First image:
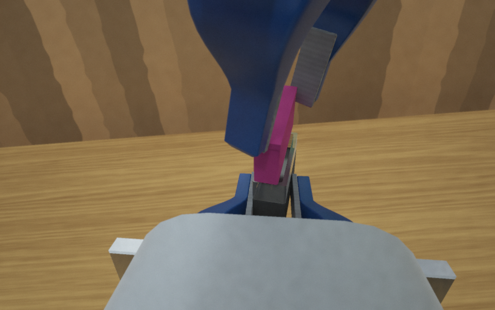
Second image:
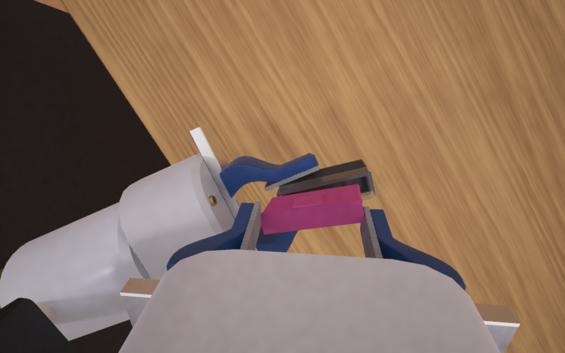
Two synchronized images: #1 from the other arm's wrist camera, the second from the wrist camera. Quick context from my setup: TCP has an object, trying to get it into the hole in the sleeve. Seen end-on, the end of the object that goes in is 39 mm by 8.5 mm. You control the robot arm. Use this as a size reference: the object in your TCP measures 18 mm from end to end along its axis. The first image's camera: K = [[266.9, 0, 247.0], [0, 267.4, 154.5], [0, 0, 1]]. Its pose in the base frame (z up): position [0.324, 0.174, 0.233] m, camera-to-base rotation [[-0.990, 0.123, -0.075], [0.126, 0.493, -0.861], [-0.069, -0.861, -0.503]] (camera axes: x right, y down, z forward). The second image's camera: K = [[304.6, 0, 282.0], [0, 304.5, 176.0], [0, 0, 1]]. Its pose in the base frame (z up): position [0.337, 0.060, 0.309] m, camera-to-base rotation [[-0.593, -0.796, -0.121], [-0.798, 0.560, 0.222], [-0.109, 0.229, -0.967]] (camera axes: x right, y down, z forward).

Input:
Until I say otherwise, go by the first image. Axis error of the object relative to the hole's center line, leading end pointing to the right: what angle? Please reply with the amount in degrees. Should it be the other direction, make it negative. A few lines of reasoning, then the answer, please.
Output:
Leading end at (275, 149)
10 mm back along its center line: (276, 128)
If it were straight, that would be at (276, 126)
The difference has a component of 0.2 px to the right
At about 2.68 px/mm, that's 0.2 / 2.68 = 0.1 mm
Its rear end leans asin(0.1 / 10) = 1° that way, so its leading end points to the left
So: -1

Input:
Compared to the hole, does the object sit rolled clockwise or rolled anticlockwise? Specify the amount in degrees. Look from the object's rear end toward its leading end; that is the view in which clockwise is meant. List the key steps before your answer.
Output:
Across its leading end, its midline runs from (265, 148) to (286, 151)
Matched to the hole, that would run from (265, 148) to (286, 150)
So it's rolled about 1° clockwise
So: Clockwise, 1°

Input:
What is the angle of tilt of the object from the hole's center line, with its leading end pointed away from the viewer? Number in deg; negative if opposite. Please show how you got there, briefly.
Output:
If it were straight, the object would be seen about 60° from end-on
It's seen about 52° from end-on
Its rear end leans 60 - 52 = 8° toward the viewer, so its leading end points away from the viewer
So: +8

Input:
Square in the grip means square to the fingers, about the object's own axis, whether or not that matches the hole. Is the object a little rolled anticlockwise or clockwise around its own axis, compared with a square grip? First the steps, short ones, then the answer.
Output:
Across its leading end, its midline runs from (265, 148) to (286, 151)
Square in the fingers, that would run from (266, 146) to (285, 152)
So it's rolled about 15° anticlockwise
So: Anticlockwise

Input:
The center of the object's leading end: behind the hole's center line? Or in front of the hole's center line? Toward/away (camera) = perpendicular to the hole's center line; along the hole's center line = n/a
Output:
In front

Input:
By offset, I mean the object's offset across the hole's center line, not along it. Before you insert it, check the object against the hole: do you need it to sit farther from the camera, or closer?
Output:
Farther
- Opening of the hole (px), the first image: (278, 153)
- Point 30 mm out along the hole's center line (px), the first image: (281, 82)
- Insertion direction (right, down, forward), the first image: [0.02, 0.86, 0.52]
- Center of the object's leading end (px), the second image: (315, 199)
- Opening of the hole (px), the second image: (325, 194)
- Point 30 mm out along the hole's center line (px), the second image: (328, 223)
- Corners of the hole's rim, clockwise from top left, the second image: (280, 195), (367, 175), (371, 194), (285, 213)
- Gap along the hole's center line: 4.4 mm
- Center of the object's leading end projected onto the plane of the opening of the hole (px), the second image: (315, 196)
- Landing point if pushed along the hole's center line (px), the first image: (275, 159)
